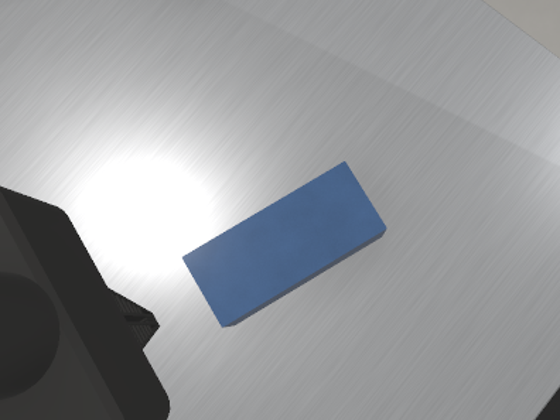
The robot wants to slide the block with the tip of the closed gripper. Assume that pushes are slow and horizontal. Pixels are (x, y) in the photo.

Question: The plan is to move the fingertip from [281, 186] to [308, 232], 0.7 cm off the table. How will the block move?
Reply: It slides, and turns clockwise by about 25° (seen from above).
